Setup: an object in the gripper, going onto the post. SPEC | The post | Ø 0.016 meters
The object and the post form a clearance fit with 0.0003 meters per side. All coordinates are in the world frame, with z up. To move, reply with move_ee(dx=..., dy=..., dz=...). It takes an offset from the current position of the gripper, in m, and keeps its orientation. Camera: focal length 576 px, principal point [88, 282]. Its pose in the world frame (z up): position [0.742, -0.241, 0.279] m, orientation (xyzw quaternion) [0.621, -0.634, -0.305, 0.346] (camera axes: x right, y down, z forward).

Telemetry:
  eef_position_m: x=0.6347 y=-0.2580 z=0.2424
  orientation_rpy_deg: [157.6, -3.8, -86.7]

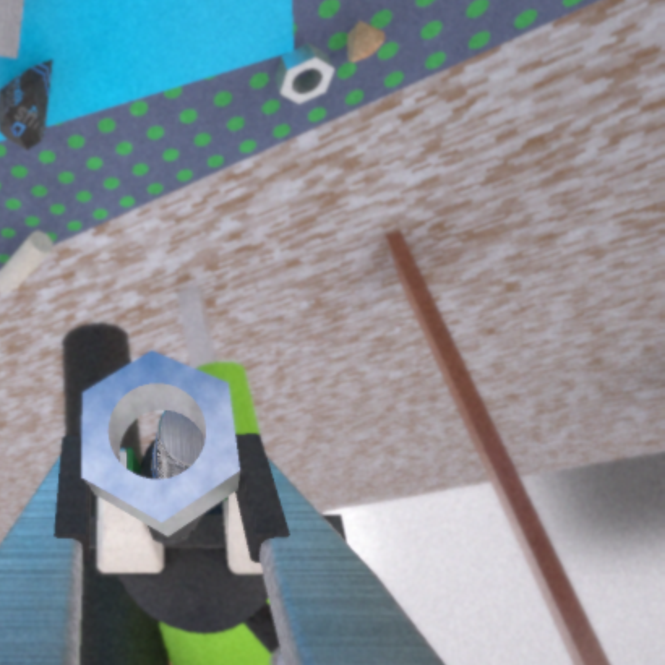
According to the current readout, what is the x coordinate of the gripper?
0.6347 m
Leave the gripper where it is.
move_ee(dx=0.0000, dy=0.0000, dz=0.0000)
